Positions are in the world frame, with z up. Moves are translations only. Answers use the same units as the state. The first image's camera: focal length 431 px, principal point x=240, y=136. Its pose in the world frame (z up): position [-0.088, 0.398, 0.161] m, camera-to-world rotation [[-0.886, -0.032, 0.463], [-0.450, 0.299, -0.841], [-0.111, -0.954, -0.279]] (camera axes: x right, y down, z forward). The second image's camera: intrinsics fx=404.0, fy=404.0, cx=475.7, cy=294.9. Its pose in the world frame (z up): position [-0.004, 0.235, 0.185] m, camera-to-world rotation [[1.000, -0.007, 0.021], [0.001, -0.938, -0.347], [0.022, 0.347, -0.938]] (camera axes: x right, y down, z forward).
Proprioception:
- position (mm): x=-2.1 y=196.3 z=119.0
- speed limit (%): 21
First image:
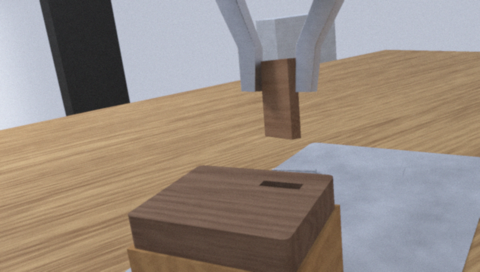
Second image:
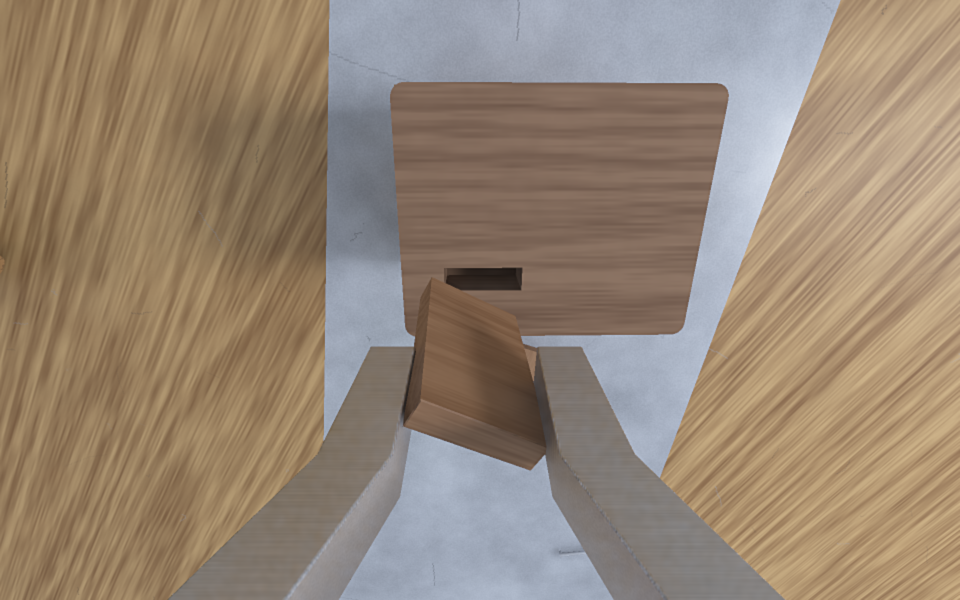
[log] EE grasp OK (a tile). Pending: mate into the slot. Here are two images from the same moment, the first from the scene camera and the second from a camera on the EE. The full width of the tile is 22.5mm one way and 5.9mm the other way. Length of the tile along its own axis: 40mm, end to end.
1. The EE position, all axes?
x=-2.1 y=196.3 z=119.0

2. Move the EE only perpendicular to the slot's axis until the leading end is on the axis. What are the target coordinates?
x=2.4 y=193.8 z=119.0

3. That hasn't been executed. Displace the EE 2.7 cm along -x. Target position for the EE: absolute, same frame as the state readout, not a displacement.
x=-29.1 y=196.3 z=119.0
